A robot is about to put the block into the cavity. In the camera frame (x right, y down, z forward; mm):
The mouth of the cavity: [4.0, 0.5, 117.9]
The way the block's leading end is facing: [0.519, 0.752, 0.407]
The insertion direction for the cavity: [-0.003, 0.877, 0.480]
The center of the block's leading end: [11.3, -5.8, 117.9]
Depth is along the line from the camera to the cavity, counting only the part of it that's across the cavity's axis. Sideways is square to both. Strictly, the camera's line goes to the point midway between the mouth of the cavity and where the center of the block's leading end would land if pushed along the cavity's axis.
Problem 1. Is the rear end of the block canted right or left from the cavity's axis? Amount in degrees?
Left, 31.3°
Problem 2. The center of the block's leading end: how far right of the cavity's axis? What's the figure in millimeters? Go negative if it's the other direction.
7
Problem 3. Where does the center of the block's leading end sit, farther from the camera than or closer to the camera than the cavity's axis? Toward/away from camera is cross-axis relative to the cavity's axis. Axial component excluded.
Farther
